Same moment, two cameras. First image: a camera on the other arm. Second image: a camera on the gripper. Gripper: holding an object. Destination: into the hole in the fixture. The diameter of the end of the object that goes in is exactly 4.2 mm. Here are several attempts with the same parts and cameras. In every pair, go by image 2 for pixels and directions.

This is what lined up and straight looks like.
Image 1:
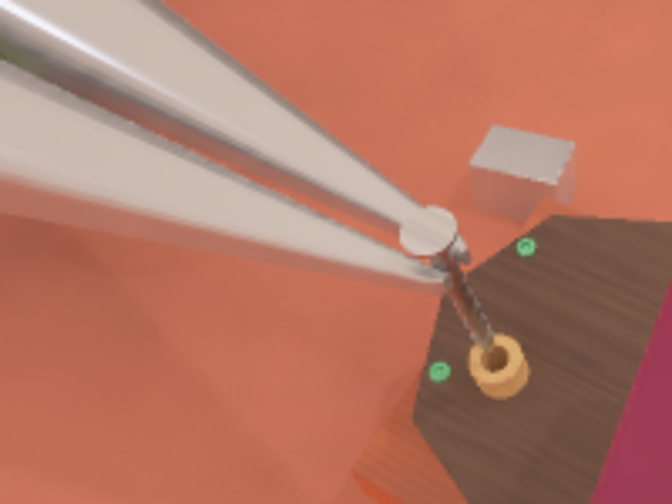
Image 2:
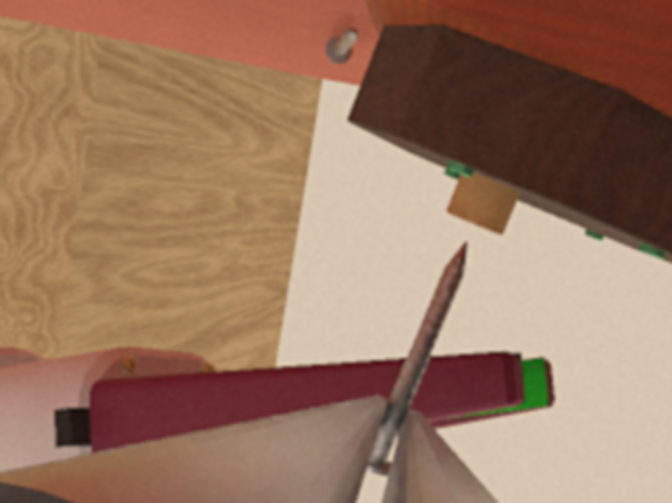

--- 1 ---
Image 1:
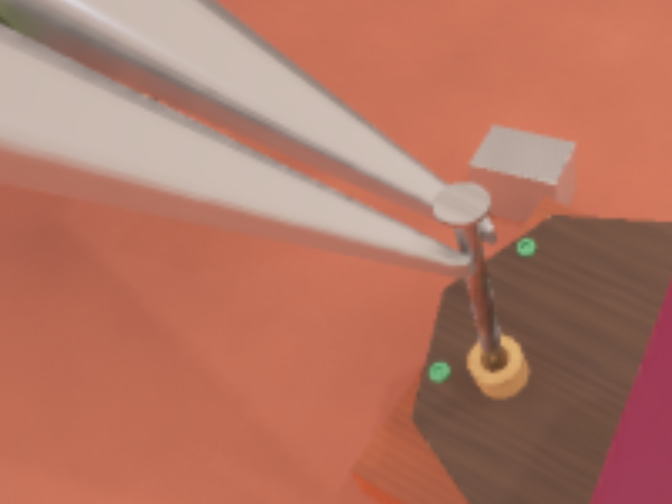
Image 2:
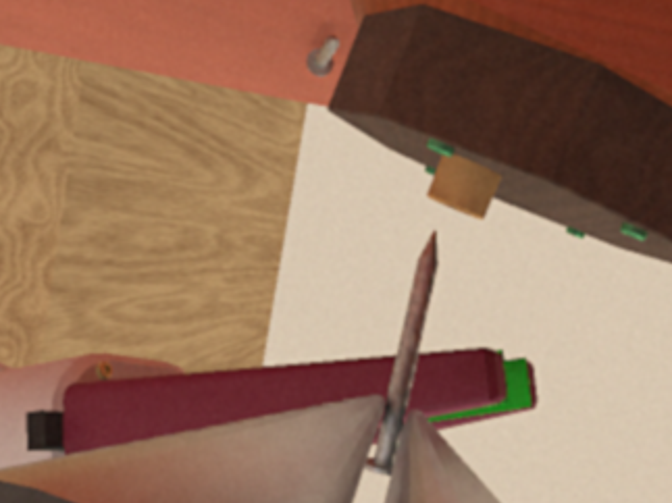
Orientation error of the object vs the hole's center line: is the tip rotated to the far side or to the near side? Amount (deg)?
0 degrees
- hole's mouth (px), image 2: x=454, y=208
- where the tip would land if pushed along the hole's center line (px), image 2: x=445, y=205
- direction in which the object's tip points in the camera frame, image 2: [0.22, -0.97, -0.09]

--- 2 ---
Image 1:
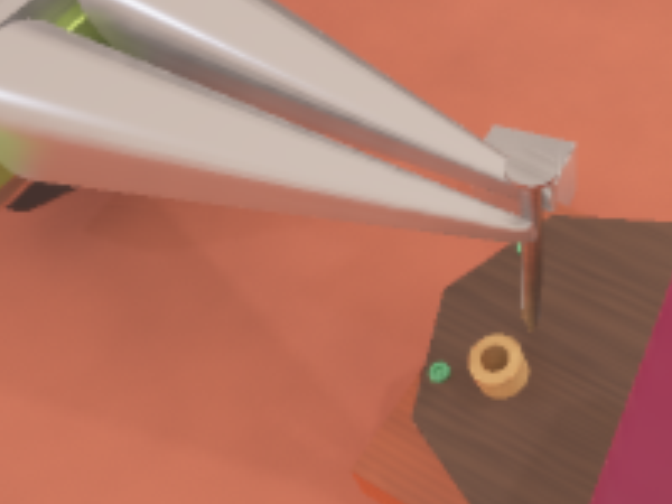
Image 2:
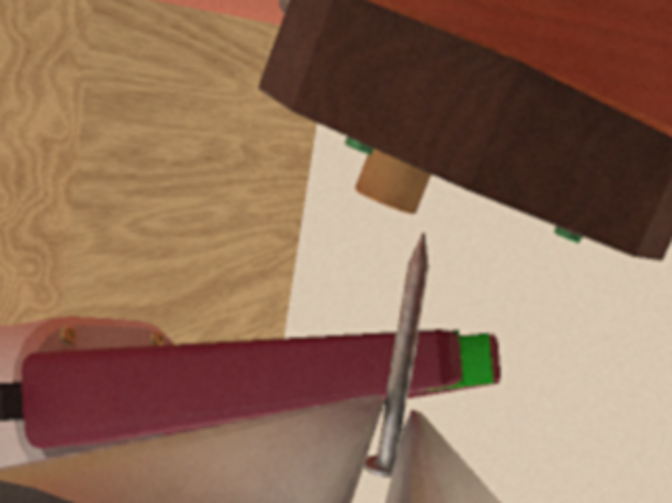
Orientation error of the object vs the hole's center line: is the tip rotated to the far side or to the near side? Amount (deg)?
near side, 2 degrees
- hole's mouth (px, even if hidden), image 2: x=384, y=202
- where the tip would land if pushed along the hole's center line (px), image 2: x=429, y=218
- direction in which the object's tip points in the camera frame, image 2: [0.18, -0.95, -0.25]

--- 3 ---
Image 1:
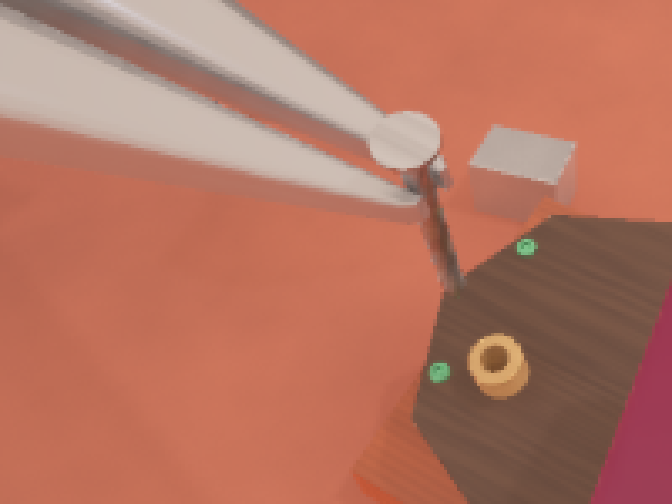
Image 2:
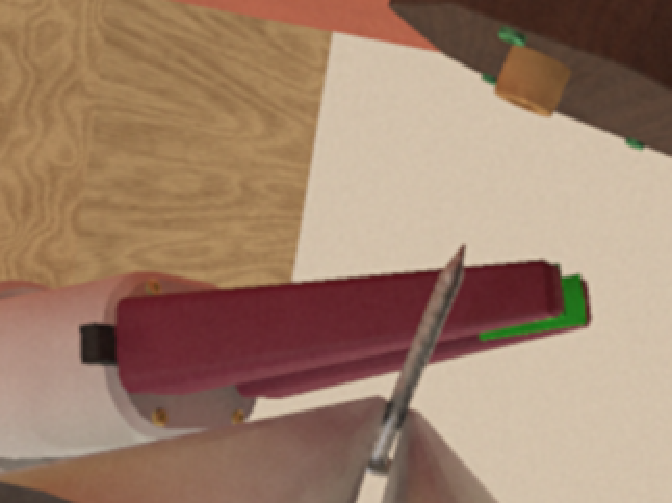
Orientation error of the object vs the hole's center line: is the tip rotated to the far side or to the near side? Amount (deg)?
near side, 7 degrees
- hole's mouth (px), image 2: x=522, y=105
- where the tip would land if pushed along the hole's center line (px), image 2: x=522, y=104
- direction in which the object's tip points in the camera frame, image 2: [0.38, -0.89, -0.24]

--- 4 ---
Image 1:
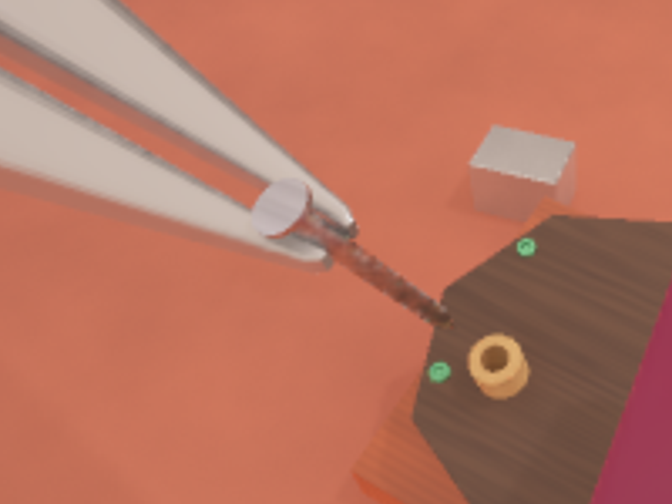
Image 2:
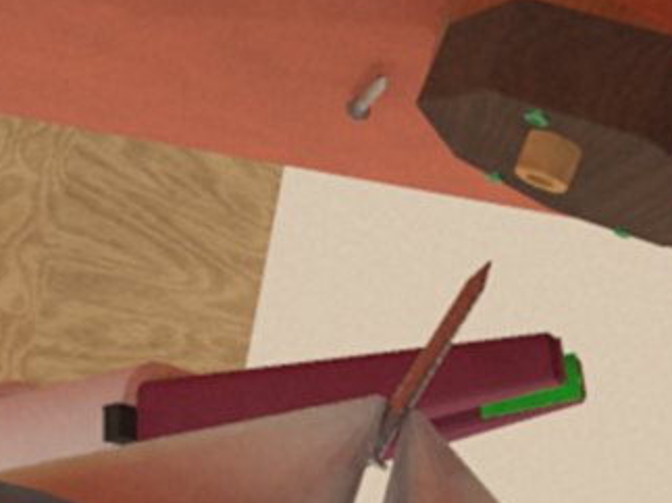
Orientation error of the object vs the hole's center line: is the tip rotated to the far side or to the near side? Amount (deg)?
far side, 12 degrees
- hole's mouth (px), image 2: x=540, y=181
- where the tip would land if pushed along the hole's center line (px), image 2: x=526, y=172
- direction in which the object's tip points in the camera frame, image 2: [0.50, -0.82, 0.28]

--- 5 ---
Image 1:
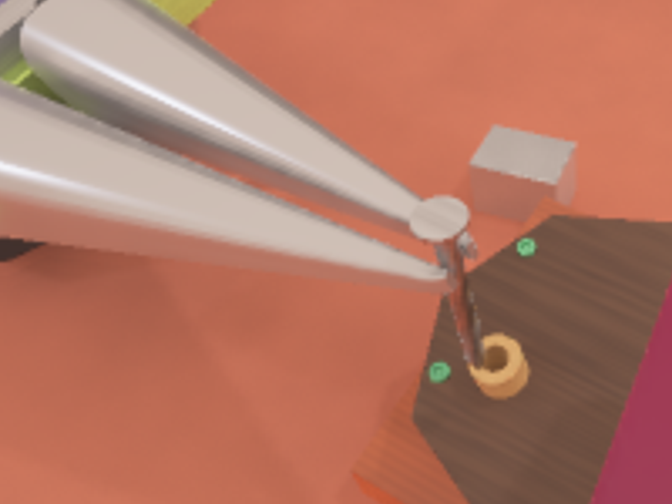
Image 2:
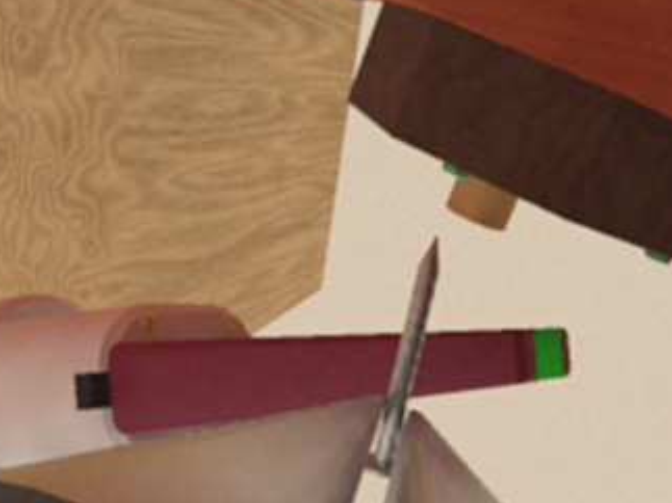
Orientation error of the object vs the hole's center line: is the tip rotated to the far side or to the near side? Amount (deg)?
near side, 1 degree
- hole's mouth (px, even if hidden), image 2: x=474, y=218
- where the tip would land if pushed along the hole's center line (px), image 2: x=449, y=207
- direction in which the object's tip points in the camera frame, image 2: [0.25, -0.93, -0.27]
